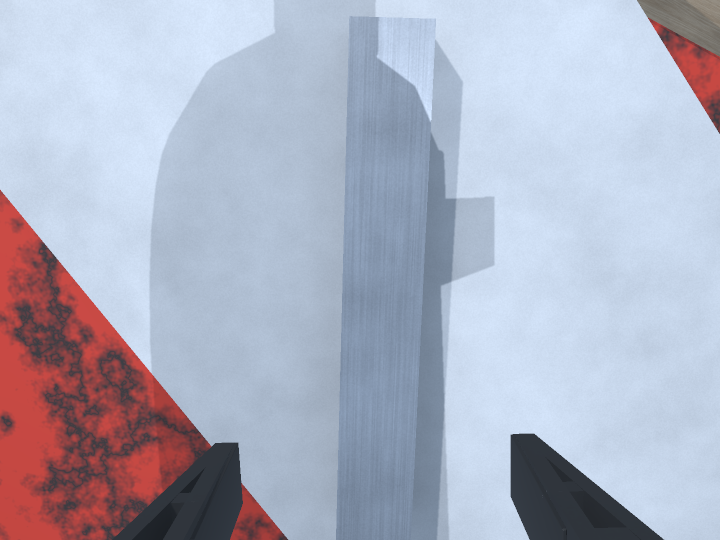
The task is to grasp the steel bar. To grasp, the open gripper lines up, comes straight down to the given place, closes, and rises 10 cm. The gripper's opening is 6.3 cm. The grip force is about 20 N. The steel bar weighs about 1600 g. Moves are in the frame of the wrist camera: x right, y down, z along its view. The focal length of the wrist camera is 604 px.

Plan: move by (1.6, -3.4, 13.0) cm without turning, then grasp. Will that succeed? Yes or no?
No

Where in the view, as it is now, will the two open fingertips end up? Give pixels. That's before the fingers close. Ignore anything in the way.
(334, 299) and (474, 295)

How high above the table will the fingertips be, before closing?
2.6 cm
